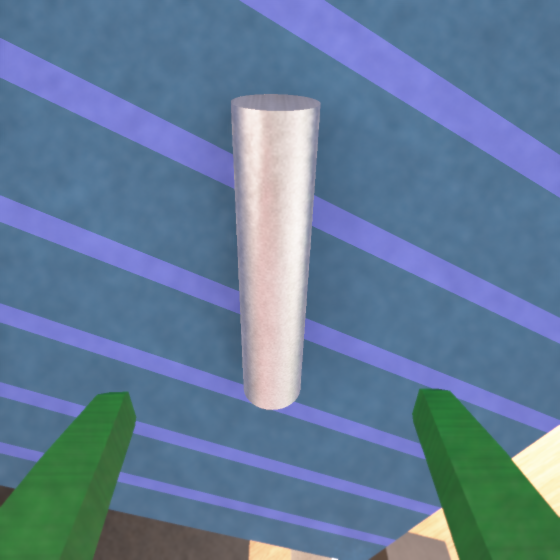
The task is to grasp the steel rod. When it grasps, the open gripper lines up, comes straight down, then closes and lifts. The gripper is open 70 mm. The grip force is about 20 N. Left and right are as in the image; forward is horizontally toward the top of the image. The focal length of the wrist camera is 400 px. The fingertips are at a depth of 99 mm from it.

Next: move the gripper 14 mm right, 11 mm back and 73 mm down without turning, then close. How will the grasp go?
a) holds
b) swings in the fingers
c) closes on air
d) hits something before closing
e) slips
a
